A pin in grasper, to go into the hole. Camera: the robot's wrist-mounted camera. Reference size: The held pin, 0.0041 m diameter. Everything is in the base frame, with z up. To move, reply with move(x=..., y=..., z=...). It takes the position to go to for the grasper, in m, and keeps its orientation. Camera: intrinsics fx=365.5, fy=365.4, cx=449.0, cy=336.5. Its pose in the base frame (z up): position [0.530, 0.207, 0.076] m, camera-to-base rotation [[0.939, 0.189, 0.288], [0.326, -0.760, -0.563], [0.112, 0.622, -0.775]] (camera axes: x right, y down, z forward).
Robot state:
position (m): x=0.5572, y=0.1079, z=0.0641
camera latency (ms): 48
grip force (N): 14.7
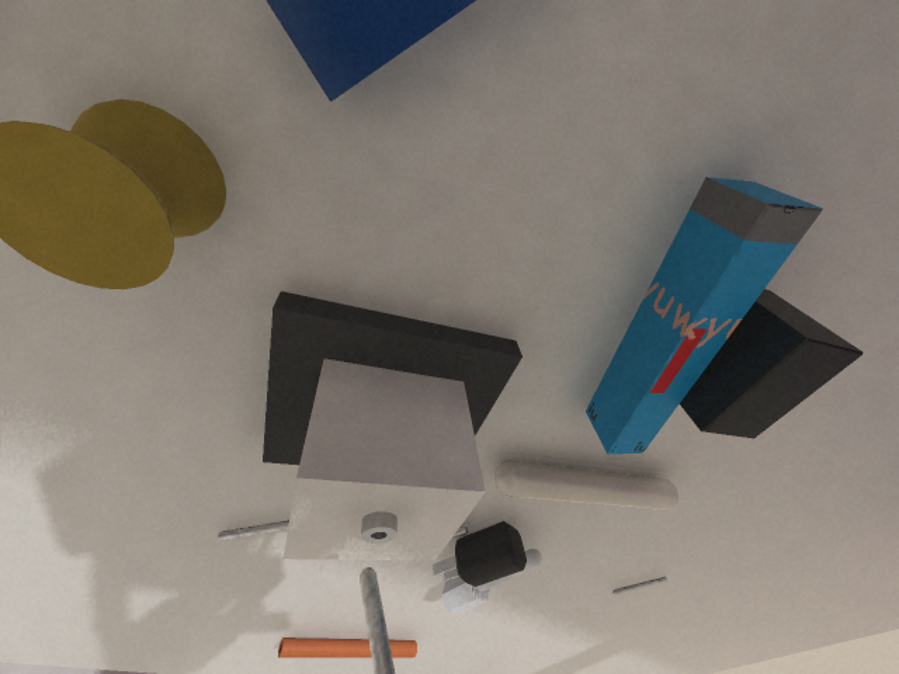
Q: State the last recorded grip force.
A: 14.7 N
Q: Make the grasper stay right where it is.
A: move(x=0.5572, y=0.1079, z=0.0641)
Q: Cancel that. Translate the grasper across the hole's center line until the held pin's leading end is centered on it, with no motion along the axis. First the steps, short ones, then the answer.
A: Now at x=0.5572, y=0.1079, z=0.0641
Move by x=0.0031, y=-0.0012, z=0.0000
x: 0.5572 + 0.0031 = 0.5603
y: 0.1079 - 0.0012 = 0.1067
z: 0.0641 + 0.0000 = 0.0641
So: move(x=0.5603, y=0.1067, z=0.0641)
